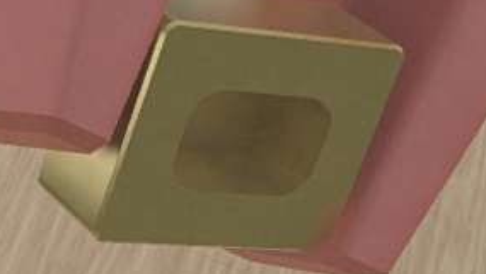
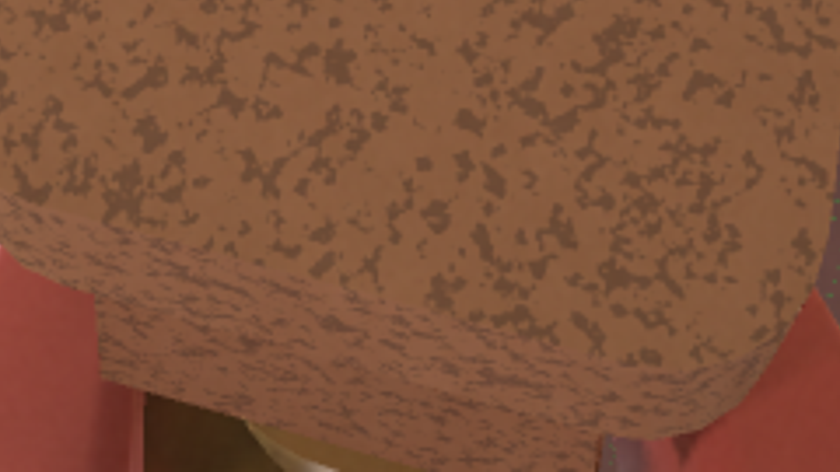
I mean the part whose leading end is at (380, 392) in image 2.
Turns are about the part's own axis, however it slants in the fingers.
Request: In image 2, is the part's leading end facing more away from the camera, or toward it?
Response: Away
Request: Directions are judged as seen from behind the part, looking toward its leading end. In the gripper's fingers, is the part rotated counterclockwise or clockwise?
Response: Clockwise
